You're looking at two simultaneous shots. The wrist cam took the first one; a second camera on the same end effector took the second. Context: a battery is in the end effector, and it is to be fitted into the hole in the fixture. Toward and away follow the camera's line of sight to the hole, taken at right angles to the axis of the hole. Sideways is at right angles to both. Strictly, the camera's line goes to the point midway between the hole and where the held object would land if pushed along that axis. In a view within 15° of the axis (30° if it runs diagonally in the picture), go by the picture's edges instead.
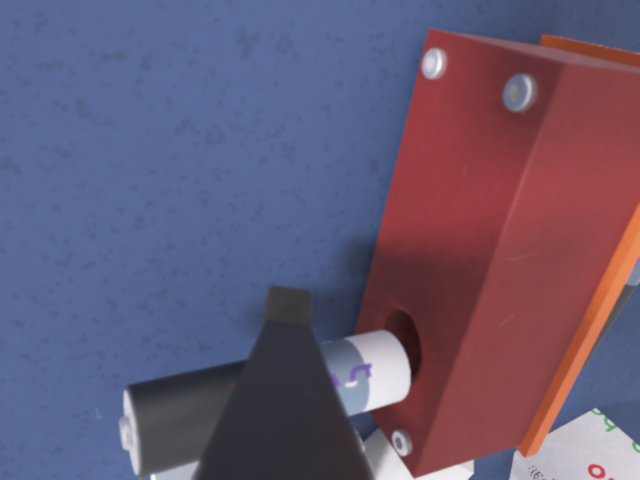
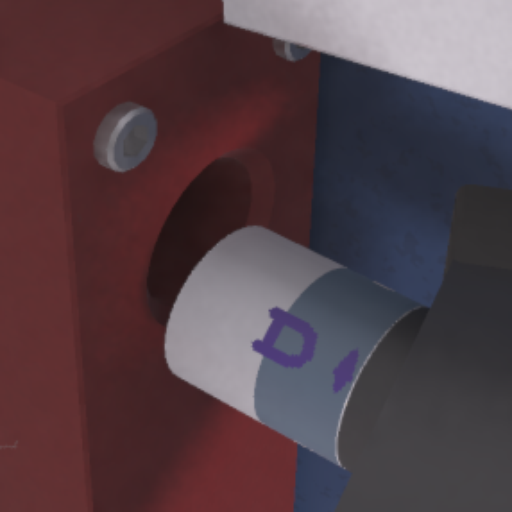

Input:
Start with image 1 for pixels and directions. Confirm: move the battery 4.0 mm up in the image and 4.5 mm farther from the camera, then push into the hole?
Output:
Not yet. Swing the battery's tail end 2.6 degrees up in the image, pivoting on its tip. Then make that move, and slide it straight in.
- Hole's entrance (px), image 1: [396, 344]
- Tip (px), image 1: [389, 365]
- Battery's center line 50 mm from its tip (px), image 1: [130, 431]
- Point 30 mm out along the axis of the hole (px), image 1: [266, 367]
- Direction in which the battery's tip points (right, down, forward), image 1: [0.88, -0.09, 0.47]
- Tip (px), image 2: [221, 300]
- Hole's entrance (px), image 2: [215, 237]
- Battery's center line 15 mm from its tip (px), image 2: [362, 373]
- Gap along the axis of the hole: 5.5 mm
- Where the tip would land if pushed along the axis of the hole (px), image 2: [170, 276]
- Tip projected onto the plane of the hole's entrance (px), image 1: [411, 360]

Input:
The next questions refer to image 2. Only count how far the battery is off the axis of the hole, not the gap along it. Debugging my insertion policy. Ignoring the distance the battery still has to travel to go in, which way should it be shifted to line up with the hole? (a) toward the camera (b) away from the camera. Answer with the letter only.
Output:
b
